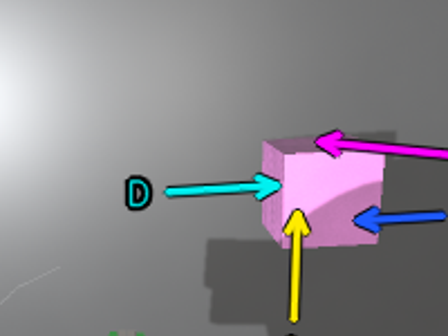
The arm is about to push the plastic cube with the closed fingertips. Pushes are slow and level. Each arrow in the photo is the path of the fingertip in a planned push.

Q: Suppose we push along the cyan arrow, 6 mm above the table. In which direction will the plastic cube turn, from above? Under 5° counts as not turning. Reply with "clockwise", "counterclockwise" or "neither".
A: neither

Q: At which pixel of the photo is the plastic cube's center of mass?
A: (317, 189)

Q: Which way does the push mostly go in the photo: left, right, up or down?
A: right

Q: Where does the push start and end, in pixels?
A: From (168, 192) to (276, 185)
